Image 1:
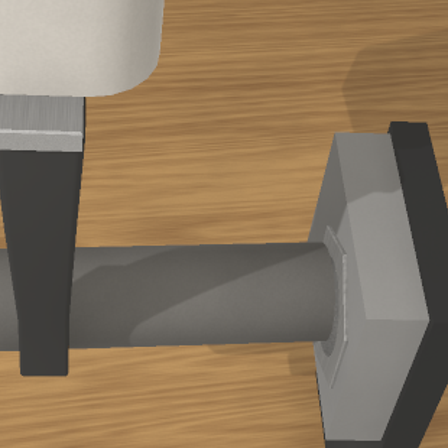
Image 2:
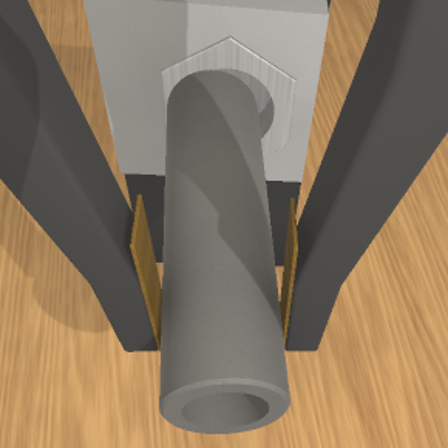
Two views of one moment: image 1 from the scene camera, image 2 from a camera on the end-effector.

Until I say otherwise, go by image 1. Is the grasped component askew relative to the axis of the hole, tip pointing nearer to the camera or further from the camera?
further

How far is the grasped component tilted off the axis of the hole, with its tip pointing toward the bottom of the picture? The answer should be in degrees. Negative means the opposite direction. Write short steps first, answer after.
Tip at (322, 291)
50 mm back along its center line: (165, 295)
If it were straight, that would be at (164, 288)
The difference has a component of 7.2 px toward the bottom of the picture
At about 3.22 px/mm, that's 7.2 / 3.22 = 2.2 mm
Its back end leans asin(2.2 / 50) = 3° that way, so its tip points toward the top of the picture
Answer: -3

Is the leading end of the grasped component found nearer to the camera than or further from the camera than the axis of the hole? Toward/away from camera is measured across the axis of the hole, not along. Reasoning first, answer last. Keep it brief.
Image 1: tip at (322, 291), hole at (328, 305)
Image 2: tip at (212, 112), hole at (229, 111)
Let g be the gap along the axis, d the offset away from image 1's camera, and s the offset downward in image 1
s ≈ -4.5 mm
In image 1 it looks 1.7 mm out along the axis: 0.98 g + 0.21 d = 1.7
In image 2 it looks -5.7 mm across the axis (right is positive): -0.59 d + 0.81 s = -5.7
Solving: g = 1.0 mm, d = 3.5 mm
Answer: further

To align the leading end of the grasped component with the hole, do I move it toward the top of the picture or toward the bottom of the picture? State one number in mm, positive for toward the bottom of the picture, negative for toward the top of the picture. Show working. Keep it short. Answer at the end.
Tip at (322, 291), hole at (328, 305)
Gap along the axis ≈ 1.0 mm
Pushed straight in, it lands at (325, 291)
Its miss has a component of 14.4 px toward the top of the picture
Scale that way ≈ 3.19 px/mm
Offset = 14.4 / 3.19 = 4.5 mm
Answer: 4.5
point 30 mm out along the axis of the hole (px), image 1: (232, 304)
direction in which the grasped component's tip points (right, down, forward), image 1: [0.99, -0.02, 0.12]
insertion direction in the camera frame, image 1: [1.00, 0.02, 0.08]
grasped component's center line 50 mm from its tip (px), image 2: (217, 218)
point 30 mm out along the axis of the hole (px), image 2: (228, 170)
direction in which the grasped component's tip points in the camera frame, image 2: [-0.10, -0.86, 0.51]
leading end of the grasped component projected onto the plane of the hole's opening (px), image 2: (213, 110)
